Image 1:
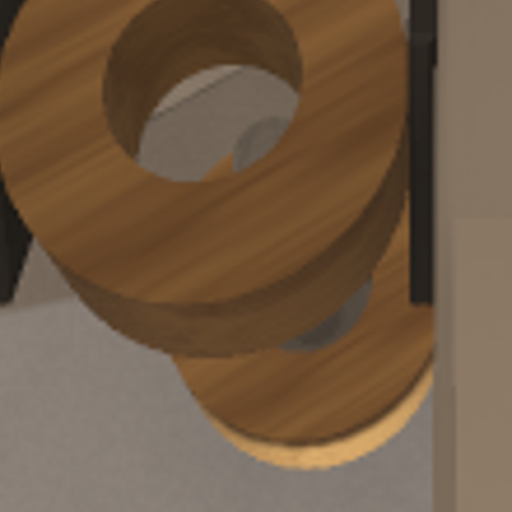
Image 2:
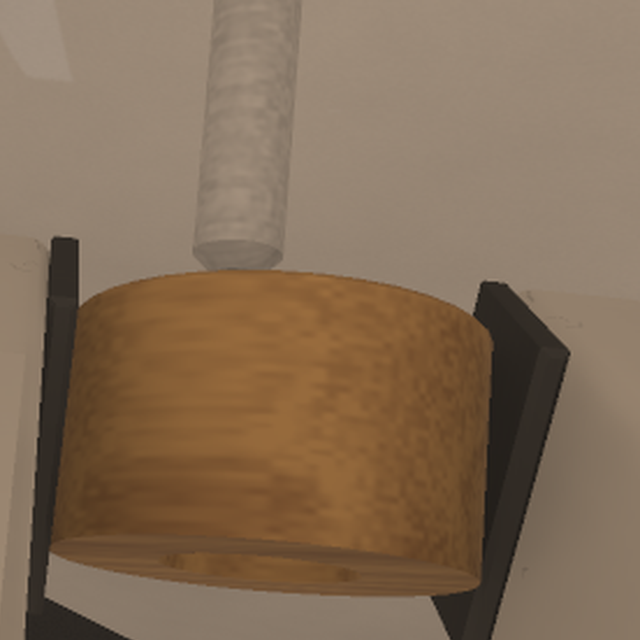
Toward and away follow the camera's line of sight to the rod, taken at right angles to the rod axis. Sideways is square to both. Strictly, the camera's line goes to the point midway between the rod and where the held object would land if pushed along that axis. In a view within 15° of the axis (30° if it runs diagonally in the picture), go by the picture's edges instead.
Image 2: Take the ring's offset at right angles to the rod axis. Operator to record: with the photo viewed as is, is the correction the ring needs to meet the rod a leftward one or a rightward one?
Leftward
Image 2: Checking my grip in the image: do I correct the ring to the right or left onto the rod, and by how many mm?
Left, 3.0 mm
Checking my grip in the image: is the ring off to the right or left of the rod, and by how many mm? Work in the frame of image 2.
Right, 3.0 mm
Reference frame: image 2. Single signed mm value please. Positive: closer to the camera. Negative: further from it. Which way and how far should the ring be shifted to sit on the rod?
-1.1
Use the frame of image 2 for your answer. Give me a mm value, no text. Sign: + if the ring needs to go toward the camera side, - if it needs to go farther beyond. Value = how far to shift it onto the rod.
-1.1
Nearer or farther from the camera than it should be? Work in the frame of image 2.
nearer
